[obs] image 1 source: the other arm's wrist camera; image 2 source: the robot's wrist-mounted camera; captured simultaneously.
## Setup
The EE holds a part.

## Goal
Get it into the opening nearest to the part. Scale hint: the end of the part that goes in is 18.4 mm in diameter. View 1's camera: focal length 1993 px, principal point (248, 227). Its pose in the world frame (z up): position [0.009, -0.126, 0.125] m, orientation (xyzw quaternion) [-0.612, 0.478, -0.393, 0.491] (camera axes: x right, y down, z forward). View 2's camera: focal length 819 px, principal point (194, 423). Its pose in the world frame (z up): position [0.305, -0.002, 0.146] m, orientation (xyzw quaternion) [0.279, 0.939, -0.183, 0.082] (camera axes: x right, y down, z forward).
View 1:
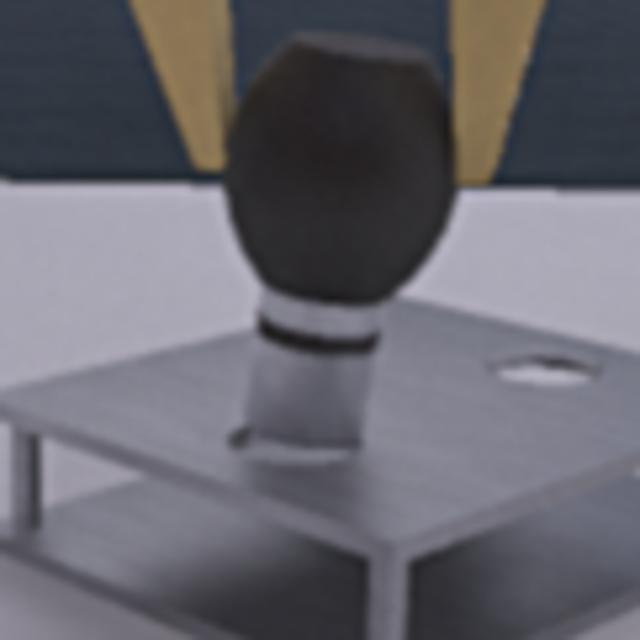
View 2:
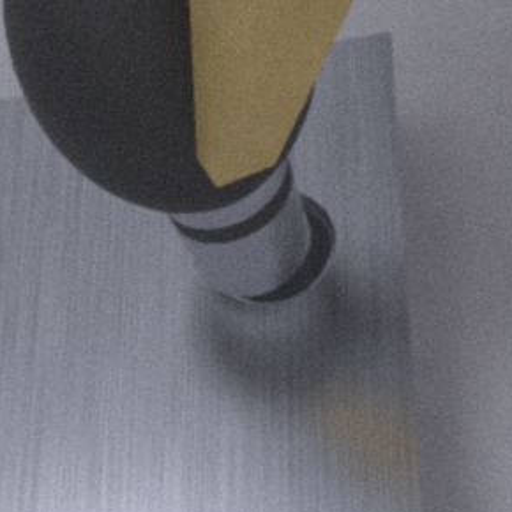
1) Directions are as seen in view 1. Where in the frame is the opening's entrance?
(294, 441)
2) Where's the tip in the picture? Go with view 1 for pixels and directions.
(302, 428)
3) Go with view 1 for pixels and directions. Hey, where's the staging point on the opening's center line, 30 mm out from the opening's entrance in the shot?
(298, 244)
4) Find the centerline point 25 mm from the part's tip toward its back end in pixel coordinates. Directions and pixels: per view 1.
(327, 268)
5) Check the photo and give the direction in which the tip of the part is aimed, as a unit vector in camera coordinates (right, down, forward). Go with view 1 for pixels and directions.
[-0.14, 0.96, 0.24]
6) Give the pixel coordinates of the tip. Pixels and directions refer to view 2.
(253, 248)
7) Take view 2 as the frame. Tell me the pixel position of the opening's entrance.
(270, 246)
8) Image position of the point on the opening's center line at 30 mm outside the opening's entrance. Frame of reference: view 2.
(229, 126)
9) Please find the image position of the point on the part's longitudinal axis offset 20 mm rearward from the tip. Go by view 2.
(216, 162)
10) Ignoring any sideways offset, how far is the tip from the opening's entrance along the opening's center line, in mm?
1.3 mm
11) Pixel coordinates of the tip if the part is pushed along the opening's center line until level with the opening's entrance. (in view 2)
(254, 252)
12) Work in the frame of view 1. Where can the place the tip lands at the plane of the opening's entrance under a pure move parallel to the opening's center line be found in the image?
(302, 436)
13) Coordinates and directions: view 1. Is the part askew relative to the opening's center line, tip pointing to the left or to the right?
Left
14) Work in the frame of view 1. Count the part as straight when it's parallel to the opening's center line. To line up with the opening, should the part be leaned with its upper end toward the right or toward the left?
Its upper end should be leaned toward the left.
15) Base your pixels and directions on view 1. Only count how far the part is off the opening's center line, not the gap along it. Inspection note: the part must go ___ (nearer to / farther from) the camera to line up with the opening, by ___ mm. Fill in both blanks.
Nearer to, 2.4 mm
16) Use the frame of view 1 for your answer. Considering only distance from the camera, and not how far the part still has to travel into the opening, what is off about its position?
It is too far from the camera
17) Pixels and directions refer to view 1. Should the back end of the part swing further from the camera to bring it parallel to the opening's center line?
Yes
